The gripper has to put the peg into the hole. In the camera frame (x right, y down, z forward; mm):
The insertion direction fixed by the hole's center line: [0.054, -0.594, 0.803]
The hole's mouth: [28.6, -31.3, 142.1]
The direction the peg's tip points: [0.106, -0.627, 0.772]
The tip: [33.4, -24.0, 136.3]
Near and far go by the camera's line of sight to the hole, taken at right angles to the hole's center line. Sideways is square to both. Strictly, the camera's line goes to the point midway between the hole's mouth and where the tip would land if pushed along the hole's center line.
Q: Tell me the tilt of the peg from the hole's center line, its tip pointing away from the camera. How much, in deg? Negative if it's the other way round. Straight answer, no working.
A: -1
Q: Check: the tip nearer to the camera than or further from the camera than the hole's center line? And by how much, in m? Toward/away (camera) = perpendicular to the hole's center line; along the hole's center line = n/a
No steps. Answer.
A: Further, 0.0042 m
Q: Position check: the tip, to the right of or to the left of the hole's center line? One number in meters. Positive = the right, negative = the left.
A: 0.0039
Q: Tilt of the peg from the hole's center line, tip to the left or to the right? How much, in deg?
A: Right, 4°
